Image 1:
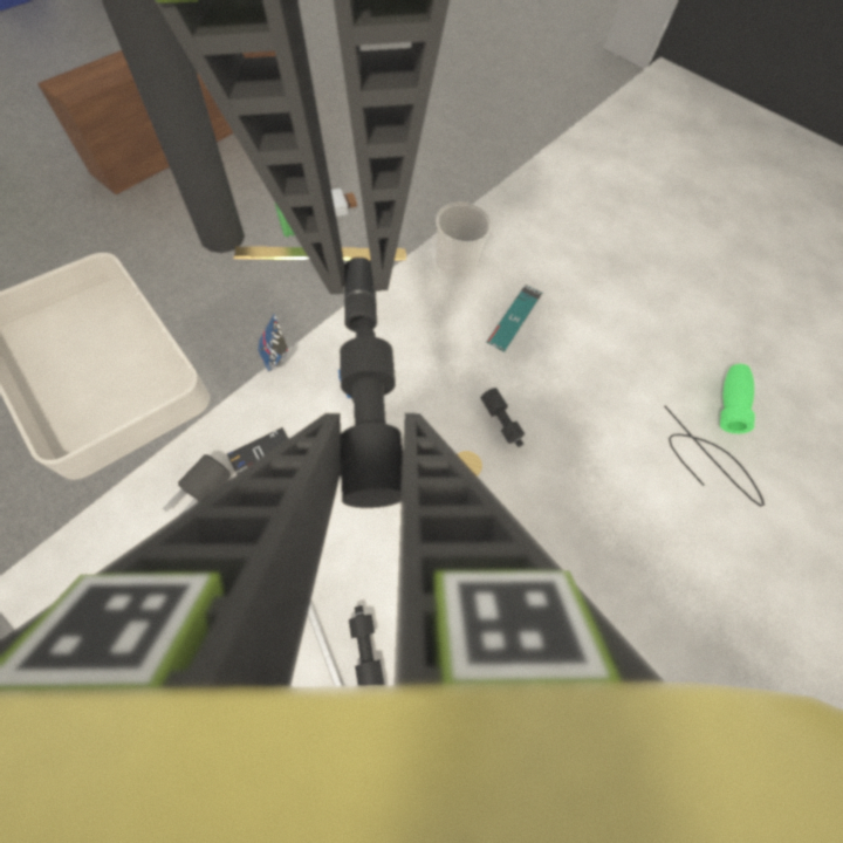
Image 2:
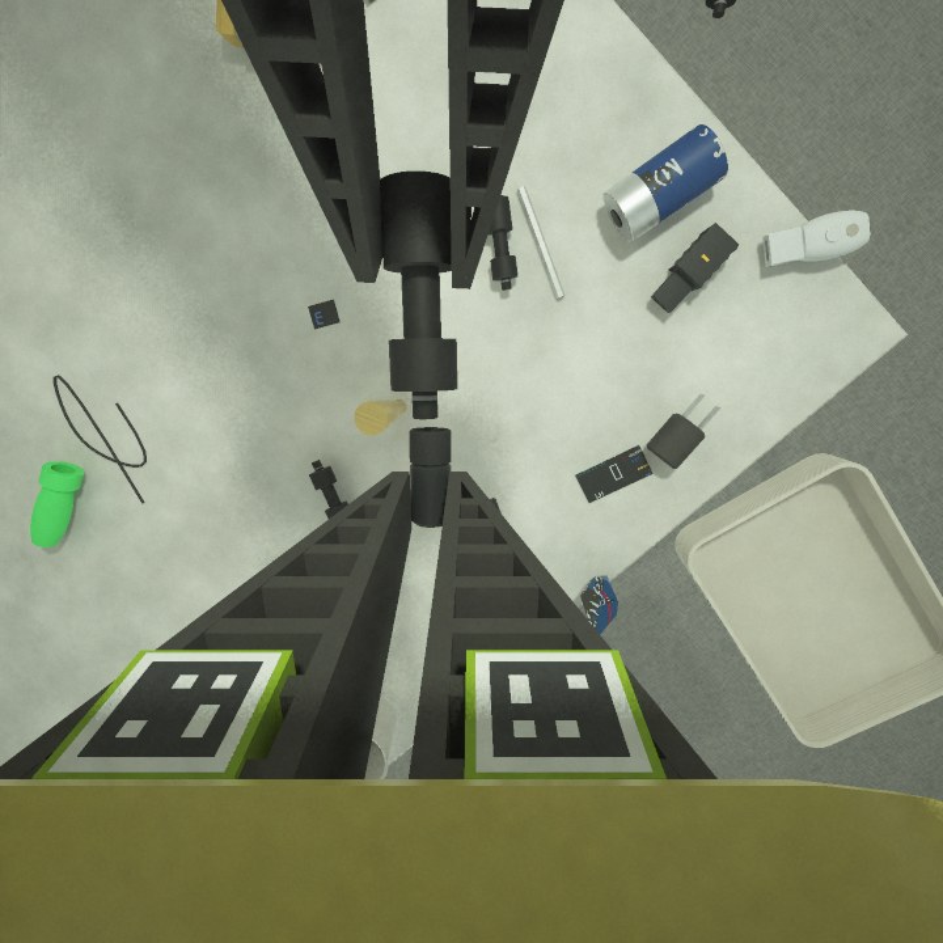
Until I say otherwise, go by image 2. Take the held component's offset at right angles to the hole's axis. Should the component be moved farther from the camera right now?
No
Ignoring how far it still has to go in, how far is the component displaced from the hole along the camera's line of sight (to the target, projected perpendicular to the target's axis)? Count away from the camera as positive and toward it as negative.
+1.3 mm
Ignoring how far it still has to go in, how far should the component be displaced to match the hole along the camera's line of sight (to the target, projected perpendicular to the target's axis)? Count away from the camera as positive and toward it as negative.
-1.3 mm
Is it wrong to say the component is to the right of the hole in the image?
Yes
